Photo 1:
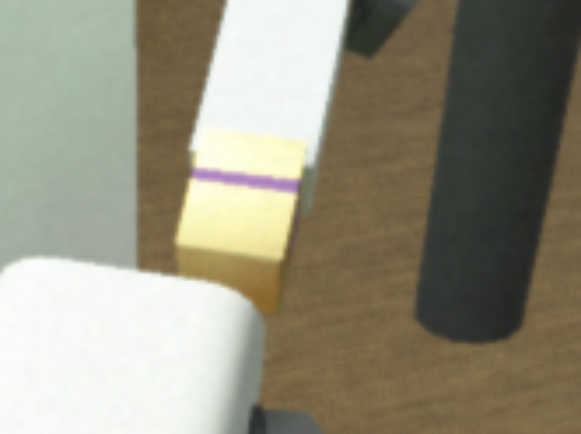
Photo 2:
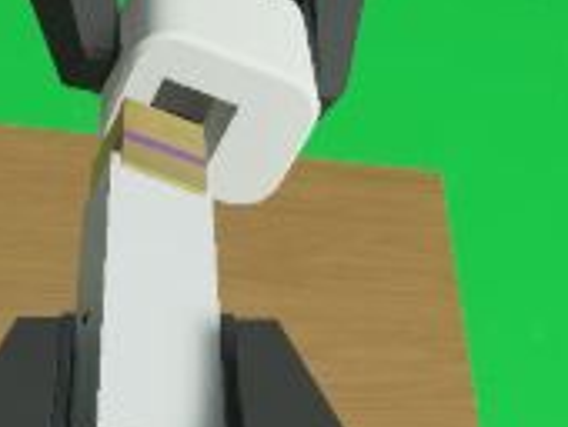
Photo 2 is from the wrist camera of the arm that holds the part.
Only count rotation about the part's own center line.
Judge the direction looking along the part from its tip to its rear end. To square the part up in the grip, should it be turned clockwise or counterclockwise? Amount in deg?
Clockwise, 23°
